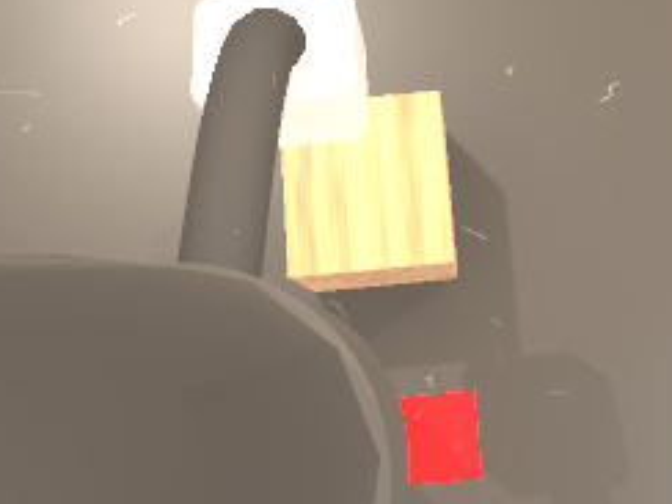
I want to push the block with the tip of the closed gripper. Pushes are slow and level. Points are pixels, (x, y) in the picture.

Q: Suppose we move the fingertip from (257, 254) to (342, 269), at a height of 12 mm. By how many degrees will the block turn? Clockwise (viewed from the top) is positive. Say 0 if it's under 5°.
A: -28

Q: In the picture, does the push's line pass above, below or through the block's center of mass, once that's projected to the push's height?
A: Below it

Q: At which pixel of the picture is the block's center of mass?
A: (373, 196)

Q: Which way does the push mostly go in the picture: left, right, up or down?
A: right
